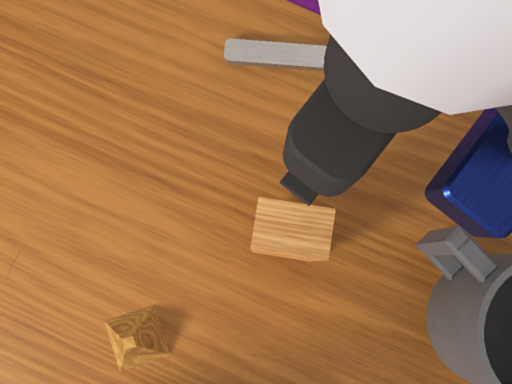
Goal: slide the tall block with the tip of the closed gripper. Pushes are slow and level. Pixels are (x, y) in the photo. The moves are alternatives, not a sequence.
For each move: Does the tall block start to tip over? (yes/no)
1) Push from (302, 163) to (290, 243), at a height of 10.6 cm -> yes
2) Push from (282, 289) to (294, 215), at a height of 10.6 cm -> yes
